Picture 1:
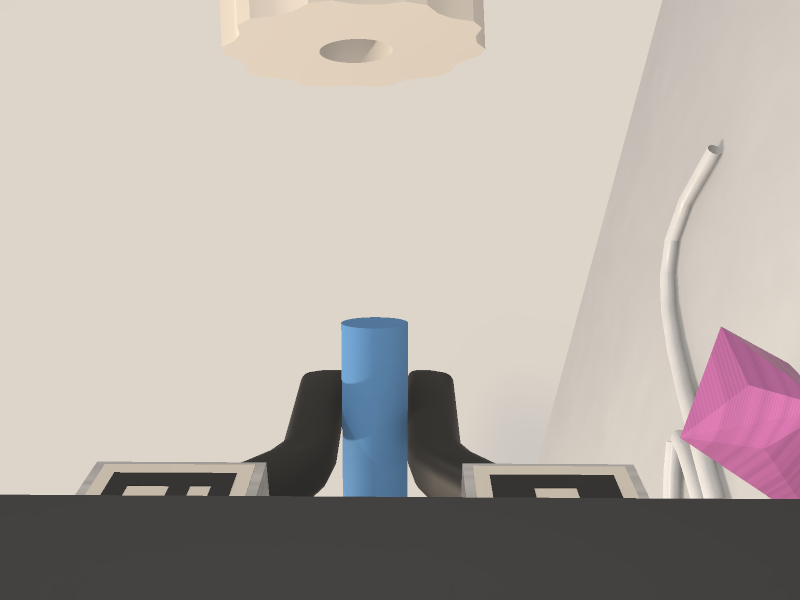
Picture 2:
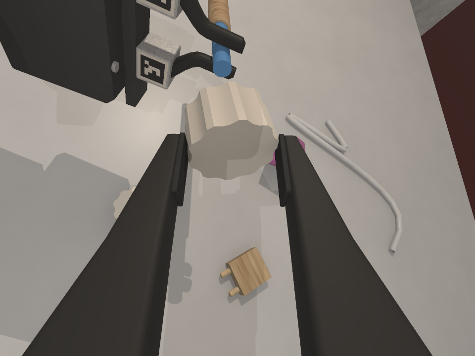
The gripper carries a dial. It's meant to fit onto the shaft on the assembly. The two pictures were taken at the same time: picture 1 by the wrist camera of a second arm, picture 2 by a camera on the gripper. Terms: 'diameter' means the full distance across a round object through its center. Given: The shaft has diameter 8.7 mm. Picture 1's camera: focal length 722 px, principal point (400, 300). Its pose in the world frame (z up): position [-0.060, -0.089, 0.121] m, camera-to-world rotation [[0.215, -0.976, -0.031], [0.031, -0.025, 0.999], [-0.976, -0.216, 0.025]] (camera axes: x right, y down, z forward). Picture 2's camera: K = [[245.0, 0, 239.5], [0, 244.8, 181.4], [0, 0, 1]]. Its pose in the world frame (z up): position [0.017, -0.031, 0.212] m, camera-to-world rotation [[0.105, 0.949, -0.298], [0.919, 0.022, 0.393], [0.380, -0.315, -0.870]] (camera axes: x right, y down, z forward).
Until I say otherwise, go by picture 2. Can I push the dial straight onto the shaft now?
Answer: No. Swing the dial's back end 7° to the left, pivoting on its leading end. Shift the dial 2.2 mm further from the camera. Then push it straight on.
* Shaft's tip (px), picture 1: (374, 322)
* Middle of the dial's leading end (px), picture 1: (356, 51)
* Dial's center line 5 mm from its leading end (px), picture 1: (354, 10)
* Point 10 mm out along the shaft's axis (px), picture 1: (374, 245)
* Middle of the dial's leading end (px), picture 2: (225, 117)
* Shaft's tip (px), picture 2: (222, 69)
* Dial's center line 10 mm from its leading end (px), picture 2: (230, 137)
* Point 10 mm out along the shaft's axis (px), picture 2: (223, 83)
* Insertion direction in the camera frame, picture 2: [-0.08, -0.85, 0.52]
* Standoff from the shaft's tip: 33.8 mm
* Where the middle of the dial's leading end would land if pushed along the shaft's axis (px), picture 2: (222, 64)
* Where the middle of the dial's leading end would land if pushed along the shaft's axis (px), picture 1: (358, 323)
